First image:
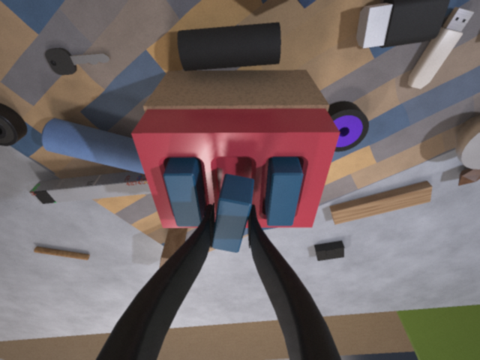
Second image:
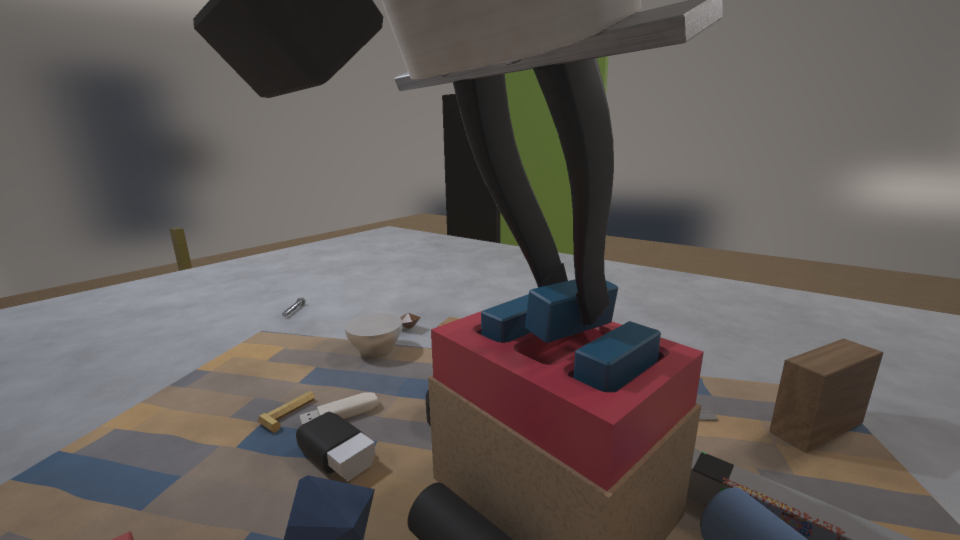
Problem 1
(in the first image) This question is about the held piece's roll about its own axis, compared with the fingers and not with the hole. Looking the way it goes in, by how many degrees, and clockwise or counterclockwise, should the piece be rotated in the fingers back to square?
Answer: It should be rotated 8.6° counterclockwise back to square.
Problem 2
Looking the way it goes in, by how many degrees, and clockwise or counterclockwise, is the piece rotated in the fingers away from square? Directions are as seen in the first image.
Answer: It's rotated 8.6° clockwise away from square.
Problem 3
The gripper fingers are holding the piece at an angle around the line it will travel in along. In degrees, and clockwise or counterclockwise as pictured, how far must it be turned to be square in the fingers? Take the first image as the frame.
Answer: 8.6 degrees, counterclockwise
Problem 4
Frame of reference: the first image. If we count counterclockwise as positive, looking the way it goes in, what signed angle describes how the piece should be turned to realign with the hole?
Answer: 9.4°
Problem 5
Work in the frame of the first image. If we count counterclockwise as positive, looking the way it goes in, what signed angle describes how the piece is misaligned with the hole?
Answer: -9.4°
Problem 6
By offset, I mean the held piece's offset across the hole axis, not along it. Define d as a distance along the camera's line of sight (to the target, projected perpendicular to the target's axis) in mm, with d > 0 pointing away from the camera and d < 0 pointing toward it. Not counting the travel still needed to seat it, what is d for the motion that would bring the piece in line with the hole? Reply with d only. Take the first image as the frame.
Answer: -3.3
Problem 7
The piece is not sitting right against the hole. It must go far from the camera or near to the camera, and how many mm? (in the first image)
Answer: Near to the camera, by 3.3 mm.
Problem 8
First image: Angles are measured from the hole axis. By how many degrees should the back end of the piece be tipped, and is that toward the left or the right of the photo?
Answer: 6.3°, toward the right.
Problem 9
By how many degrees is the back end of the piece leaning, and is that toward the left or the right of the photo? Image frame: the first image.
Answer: 6.3°, toward the left.
